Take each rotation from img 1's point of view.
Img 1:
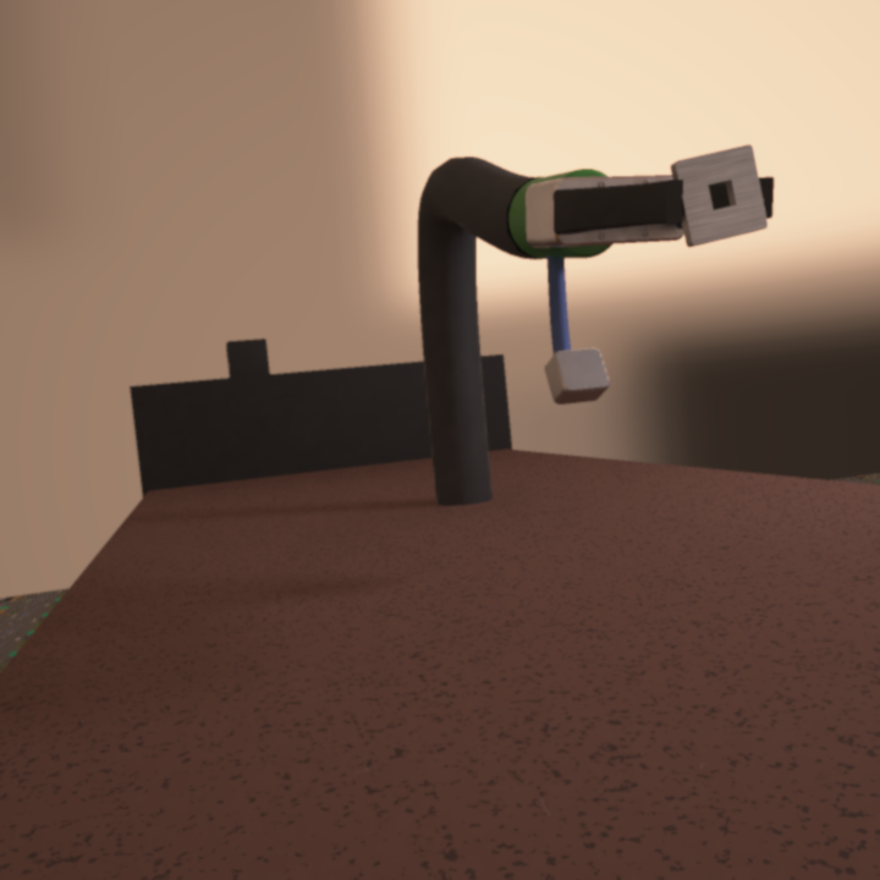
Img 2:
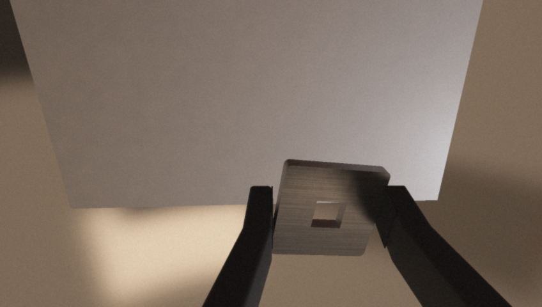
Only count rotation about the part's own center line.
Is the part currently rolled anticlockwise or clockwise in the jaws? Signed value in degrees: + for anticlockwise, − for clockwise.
+8.8
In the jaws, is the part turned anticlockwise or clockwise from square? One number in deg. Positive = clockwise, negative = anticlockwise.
-8.8
